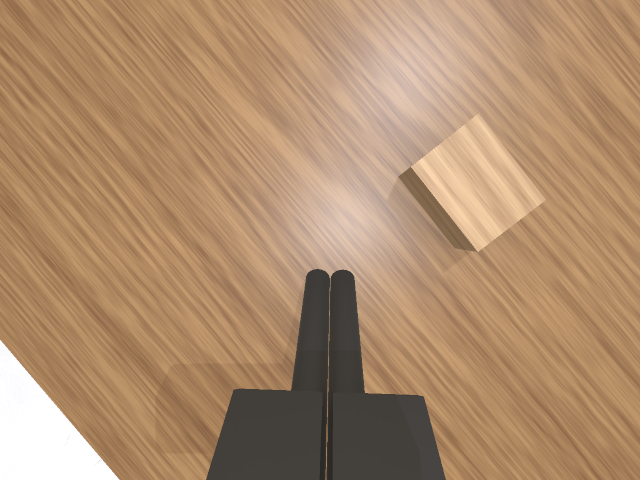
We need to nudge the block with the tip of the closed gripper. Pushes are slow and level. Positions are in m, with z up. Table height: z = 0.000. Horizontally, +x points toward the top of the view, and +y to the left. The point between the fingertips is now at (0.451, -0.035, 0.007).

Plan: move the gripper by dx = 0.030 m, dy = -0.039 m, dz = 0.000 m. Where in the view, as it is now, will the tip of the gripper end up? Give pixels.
(443, 204)

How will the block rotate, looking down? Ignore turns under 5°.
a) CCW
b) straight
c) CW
b
